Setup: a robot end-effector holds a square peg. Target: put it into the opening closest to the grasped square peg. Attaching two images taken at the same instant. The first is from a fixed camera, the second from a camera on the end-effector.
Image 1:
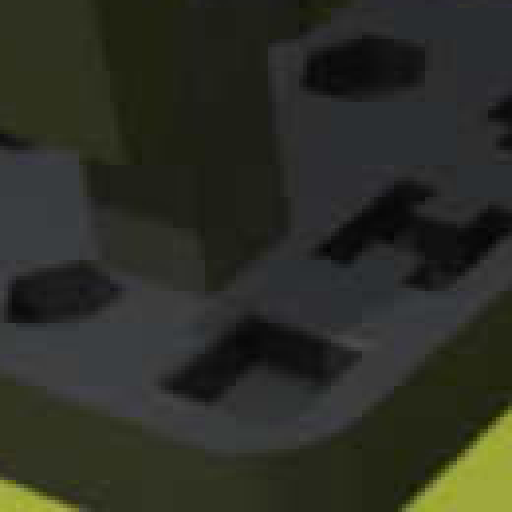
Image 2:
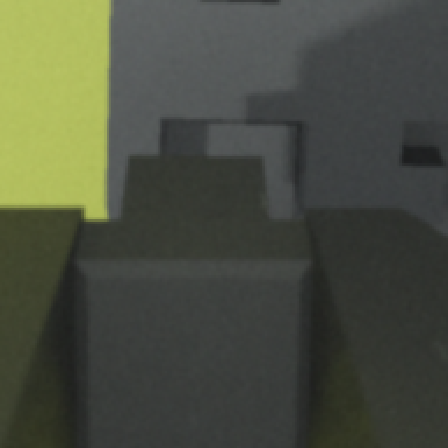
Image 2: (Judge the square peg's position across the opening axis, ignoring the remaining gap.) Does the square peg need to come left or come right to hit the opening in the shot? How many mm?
Right, 4 mm
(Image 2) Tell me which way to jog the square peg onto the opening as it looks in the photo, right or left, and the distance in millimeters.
Right, 4 millimeters
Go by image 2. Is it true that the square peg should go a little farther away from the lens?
Yes
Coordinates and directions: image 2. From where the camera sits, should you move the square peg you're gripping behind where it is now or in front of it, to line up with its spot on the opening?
Behind
